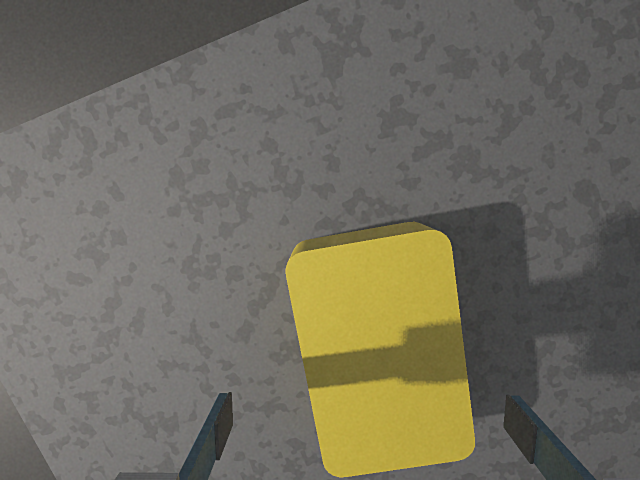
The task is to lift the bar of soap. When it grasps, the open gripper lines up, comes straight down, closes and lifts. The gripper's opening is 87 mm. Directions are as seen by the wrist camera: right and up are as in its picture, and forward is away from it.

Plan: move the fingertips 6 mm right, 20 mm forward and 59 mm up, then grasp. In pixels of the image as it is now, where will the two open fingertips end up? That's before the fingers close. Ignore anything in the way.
(261, 228) and (492, 228)

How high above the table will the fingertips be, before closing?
12 mm

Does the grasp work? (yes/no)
no

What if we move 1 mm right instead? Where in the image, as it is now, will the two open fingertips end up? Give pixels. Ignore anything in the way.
(235, 408) and (507, 410)
